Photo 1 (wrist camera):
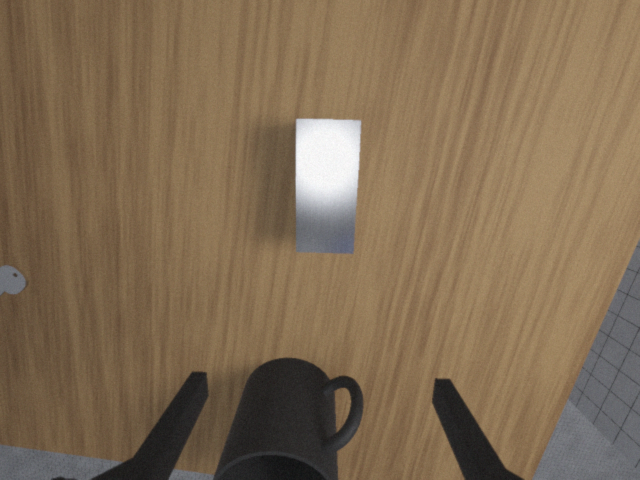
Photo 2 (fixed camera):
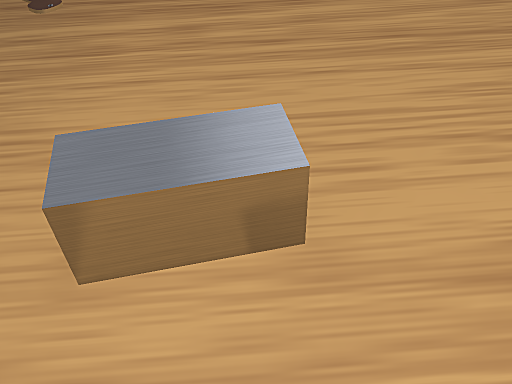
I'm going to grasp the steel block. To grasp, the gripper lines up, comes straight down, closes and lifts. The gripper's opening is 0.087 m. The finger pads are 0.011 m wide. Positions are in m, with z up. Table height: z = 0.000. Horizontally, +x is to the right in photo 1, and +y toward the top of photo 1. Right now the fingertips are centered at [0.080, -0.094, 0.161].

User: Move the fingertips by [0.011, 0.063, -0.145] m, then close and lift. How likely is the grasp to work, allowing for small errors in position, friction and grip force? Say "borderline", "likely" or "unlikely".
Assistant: likely

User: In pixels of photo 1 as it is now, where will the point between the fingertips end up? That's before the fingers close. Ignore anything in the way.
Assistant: [338, 184]

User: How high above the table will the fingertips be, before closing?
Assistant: 0.015 m
